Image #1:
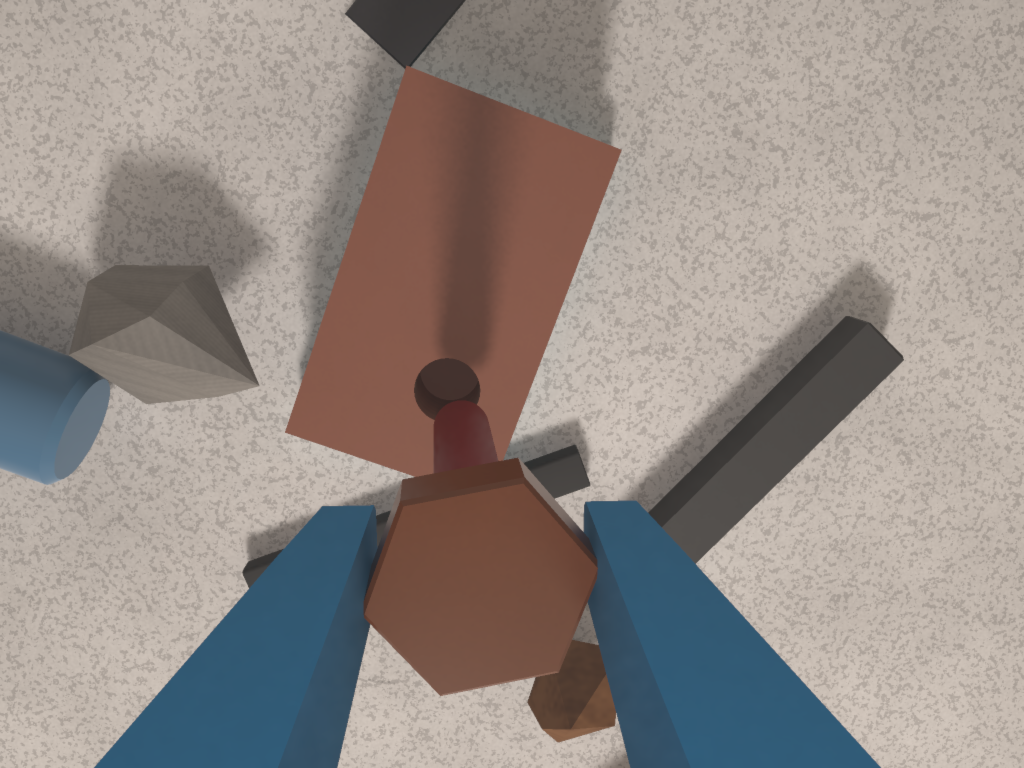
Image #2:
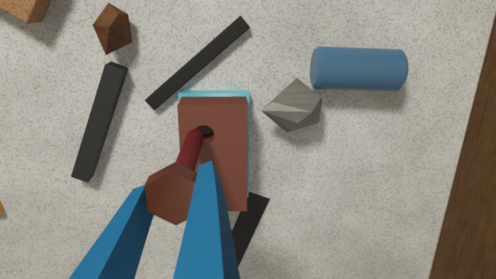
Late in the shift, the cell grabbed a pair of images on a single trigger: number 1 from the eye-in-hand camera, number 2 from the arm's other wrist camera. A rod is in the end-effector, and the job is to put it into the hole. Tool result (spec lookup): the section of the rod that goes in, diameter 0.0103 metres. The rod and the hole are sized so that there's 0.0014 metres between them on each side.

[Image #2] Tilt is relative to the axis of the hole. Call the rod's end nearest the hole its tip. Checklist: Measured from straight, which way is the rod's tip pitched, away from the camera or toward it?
The tip is pitched 1.7° toward the camera.
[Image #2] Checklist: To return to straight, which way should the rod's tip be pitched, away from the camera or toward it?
The tip should be pitched 1.7° away from the camera.
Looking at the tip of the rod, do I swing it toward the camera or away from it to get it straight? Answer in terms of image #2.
Away
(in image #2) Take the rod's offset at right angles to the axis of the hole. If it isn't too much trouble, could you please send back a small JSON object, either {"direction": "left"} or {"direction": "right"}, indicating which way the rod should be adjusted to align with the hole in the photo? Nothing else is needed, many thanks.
{"direction": "right"}
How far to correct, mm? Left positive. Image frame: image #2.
-4.8 mm
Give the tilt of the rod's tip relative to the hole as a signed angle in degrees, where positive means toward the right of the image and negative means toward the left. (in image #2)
+2.1°
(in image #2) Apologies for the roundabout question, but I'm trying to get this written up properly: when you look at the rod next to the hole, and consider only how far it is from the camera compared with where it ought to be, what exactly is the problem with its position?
It's too close to the camera
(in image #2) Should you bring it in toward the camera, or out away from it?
Out away from it
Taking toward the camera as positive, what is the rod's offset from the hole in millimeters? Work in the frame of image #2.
2.0 mm
